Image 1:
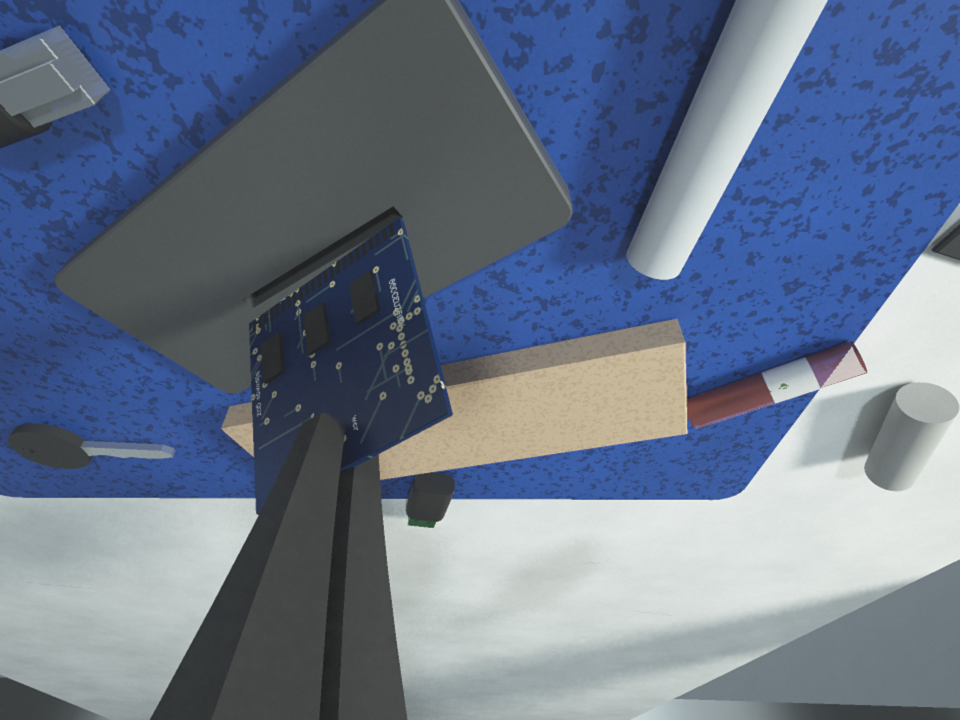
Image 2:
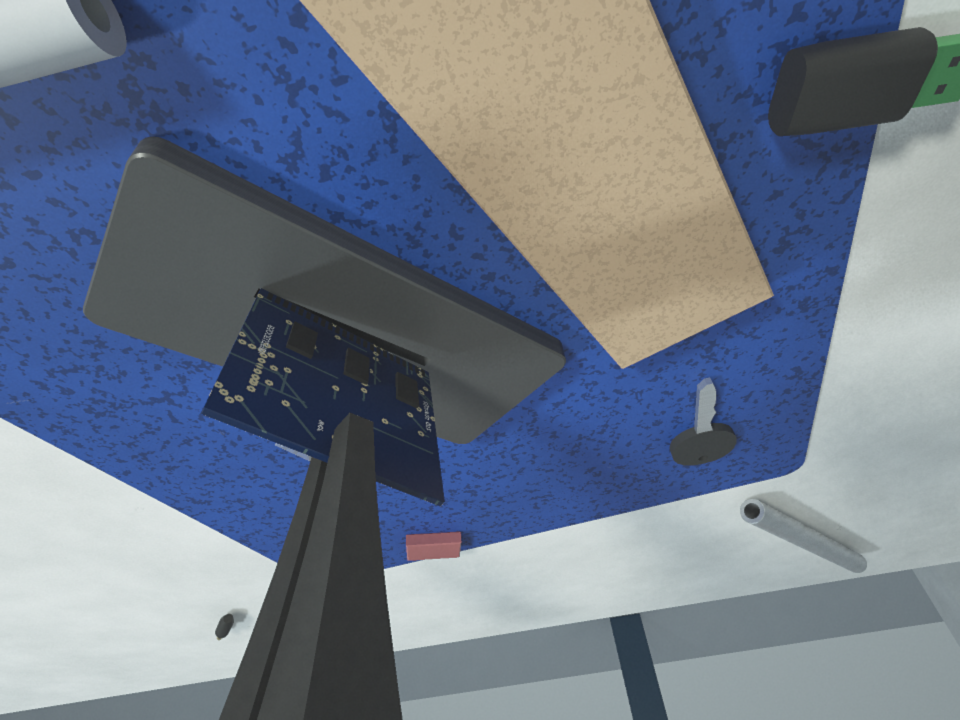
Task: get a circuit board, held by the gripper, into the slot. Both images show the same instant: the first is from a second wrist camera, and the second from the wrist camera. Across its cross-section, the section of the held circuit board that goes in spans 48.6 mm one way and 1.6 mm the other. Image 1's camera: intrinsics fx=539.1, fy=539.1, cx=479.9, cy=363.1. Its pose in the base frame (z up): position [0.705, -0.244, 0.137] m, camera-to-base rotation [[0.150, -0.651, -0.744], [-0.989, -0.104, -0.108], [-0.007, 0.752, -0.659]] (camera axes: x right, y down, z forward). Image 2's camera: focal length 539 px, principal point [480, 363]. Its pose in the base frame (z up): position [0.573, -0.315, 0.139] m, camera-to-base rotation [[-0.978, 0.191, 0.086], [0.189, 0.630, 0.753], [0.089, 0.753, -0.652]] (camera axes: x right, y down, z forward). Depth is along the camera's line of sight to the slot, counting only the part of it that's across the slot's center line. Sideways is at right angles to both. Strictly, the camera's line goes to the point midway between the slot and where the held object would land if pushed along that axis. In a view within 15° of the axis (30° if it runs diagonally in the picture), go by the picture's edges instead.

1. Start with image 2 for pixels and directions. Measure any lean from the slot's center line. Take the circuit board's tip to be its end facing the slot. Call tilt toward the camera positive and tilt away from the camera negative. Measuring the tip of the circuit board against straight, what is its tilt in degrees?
-17.4°

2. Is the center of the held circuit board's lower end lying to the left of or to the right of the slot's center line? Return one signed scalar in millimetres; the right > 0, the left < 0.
0

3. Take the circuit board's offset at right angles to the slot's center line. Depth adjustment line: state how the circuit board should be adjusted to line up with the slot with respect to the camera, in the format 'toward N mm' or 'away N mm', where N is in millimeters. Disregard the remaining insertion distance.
away 2 mm

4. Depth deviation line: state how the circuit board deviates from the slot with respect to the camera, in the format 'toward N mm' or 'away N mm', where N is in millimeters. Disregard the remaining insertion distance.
toward 2 mm

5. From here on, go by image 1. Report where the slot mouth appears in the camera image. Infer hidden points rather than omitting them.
[316, 261]

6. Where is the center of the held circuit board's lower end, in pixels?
[321, 274]

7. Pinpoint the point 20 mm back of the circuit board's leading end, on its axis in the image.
[330, 342]

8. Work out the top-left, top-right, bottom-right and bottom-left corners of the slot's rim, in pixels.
[241, 299], [393, 206], [403, 217], [252, 308]

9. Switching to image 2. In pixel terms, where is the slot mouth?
[349, 330]

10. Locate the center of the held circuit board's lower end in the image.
[349, 334]

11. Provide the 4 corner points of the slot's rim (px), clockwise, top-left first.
[258, 288], [431, 359], [424, 366], [253, 297]

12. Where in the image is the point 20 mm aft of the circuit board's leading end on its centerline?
[344, 375]

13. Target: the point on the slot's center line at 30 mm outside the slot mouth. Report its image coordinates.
[340, 421]

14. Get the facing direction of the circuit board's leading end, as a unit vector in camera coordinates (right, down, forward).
[-0.15, -0.52, 0.84]

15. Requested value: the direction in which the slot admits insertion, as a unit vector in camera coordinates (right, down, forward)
[-0.09, -0.75, 0.65]

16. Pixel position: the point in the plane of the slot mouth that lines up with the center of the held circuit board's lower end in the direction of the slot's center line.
[350, 325]

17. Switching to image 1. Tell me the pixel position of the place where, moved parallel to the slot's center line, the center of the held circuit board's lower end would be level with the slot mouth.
[324, 265]
